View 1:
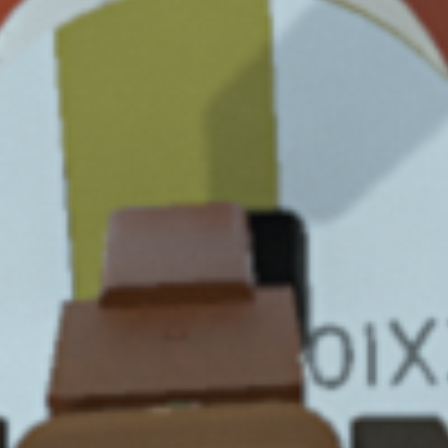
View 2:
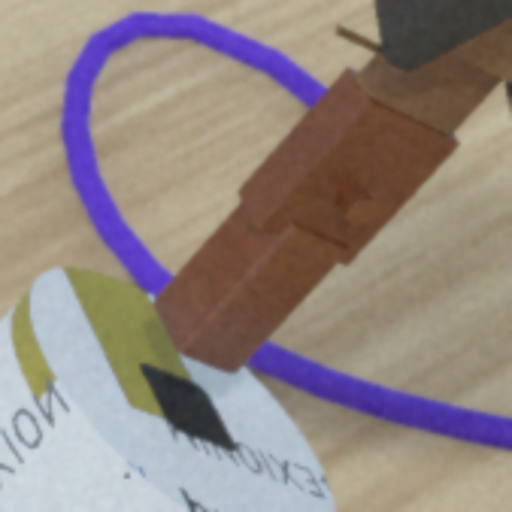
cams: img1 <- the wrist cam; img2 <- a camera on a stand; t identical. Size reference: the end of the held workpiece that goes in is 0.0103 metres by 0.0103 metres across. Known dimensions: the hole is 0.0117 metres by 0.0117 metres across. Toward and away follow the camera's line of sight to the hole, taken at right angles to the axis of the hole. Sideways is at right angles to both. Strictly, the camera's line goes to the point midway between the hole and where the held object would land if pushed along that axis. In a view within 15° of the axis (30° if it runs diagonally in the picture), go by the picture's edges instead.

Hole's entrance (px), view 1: (230, 287)
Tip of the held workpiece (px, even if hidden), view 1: (179, 269)
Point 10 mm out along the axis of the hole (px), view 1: (233, 322)
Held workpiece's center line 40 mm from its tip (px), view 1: (179, 437)
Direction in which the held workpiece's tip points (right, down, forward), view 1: [0.00, -0.32, 0.95]
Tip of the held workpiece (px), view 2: (192, 338)
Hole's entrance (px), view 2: (187, 406)
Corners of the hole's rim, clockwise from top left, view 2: (138, 361), (203, 387), (238, 453), (171, 427)
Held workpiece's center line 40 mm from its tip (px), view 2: (394, 116)
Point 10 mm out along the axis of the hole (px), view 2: (236, 354)
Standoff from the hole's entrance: 7.6 mm
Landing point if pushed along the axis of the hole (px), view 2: (156, 378)
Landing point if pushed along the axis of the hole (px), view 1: (179, 245)

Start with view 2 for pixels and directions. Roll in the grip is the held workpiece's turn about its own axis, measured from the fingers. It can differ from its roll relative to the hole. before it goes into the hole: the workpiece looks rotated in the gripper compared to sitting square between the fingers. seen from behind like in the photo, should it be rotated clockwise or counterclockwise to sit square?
clockwise

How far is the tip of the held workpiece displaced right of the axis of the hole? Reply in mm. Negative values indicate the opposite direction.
-5.2

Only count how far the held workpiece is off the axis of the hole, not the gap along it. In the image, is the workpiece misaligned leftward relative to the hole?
Yes

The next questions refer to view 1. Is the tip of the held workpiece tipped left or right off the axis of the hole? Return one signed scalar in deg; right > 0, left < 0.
0
